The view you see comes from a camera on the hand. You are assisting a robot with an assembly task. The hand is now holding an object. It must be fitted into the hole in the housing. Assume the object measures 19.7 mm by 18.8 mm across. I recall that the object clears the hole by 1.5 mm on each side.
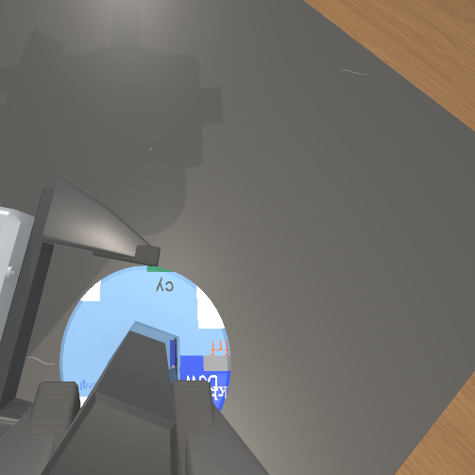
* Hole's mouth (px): (147, 363)
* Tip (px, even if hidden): (139, 364)
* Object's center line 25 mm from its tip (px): (135, 384)
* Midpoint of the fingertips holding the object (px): (125, 393)
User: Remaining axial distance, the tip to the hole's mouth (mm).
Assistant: Can't tell exactly from nearly end-on: about 0 to 13 mm. A look from the side would help.
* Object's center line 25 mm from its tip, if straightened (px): (134, 388)
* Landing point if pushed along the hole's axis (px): (139, 362)
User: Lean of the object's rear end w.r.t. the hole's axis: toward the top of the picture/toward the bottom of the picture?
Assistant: Up
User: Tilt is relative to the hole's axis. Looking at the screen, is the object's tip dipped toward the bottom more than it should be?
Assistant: Yes
